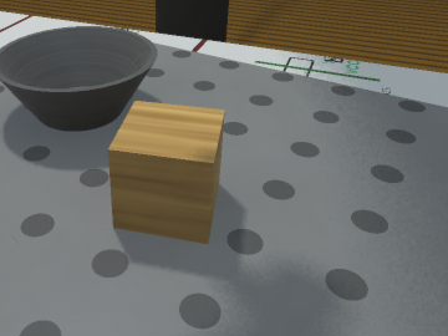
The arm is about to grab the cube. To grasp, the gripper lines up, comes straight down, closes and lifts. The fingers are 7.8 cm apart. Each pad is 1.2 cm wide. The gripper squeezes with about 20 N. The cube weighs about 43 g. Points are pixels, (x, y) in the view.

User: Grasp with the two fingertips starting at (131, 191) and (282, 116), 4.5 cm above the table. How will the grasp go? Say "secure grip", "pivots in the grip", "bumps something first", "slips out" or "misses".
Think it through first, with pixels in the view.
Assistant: Way in: clear.
Between the pads: nothing. They close 0.4 cm short of it.
Answer: misses
